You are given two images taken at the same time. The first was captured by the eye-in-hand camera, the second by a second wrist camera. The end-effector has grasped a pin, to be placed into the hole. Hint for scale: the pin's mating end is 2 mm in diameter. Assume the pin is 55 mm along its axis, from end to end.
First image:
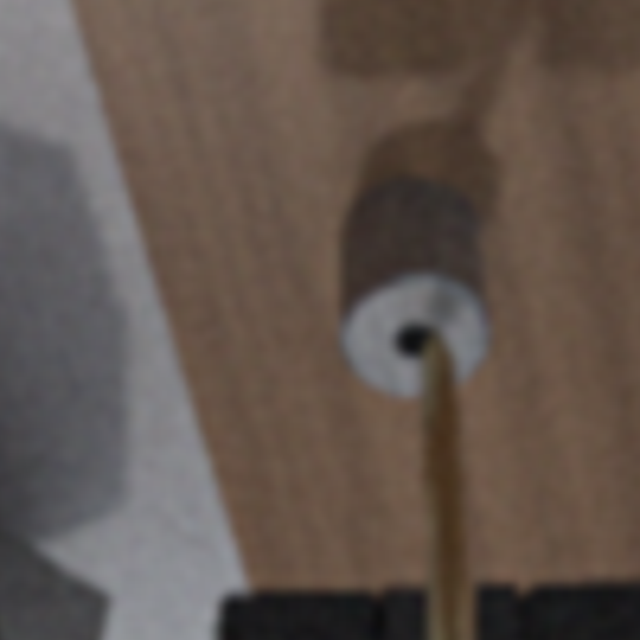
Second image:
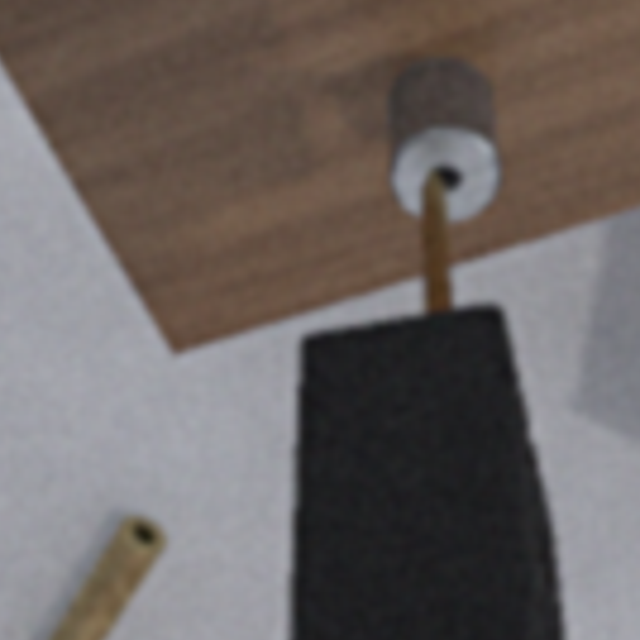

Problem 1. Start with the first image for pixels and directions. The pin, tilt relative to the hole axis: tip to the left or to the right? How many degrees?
0 degrees

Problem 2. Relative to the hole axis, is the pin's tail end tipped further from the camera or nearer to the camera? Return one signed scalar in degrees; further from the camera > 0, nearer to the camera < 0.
0

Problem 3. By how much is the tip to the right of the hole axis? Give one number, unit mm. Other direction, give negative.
1.2

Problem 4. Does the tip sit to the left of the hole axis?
No

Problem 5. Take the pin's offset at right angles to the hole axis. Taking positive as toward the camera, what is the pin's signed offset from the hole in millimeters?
+0.8 mm
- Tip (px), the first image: (437, 330)
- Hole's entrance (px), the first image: (414, 340)
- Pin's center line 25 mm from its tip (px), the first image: (449, 632)
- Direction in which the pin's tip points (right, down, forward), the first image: [-0.03, -0.57, 0.82]
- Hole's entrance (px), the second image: (445, 179)
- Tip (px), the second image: (432, 168)
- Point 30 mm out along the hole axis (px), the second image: (462, 457)
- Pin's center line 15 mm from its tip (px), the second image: (438, 295)
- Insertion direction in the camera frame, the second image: [-0.03, -0.57, 0.82]
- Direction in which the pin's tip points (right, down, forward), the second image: [-0.03, -0.57, 0.82]
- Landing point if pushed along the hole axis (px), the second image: (432, 167)
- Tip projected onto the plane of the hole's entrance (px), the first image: (436, 328)

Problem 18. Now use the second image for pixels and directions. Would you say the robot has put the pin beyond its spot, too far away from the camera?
No

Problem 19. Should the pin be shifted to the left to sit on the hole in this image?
No

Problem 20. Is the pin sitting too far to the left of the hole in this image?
Yes
